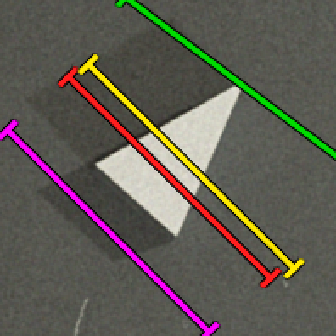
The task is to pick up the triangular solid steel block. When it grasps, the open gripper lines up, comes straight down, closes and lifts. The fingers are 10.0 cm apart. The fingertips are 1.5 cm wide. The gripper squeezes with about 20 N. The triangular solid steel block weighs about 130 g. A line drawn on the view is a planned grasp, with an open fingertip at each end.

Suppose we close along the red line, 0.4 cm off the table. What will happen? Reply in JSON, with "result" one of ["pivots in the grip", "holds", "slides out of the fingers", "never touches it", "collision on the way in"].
{"result": "holds"}
